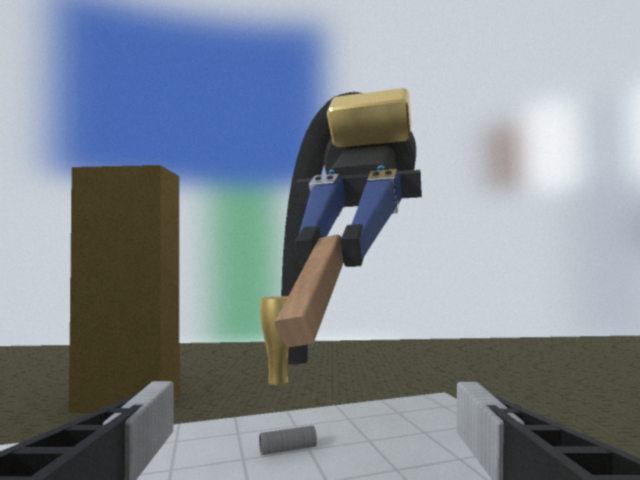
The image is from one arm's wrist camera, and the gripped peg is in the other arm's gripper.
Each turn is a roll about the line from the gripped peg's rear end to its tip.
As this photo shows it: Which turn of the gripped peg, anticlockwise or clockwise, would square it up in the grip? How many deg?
Clockwise, 11.7 degrees
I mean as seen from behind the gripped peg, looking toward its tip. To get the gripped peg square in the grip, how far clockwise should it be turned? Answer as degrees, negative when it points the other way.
-11.7
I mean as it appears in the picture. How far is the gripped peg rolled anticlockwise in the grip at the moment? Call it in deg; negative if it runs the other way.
11.7
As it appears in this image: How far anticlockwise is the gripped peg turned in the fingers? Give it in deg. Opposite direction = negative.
11.7
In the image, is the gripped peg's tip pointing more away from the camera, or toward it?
Toward
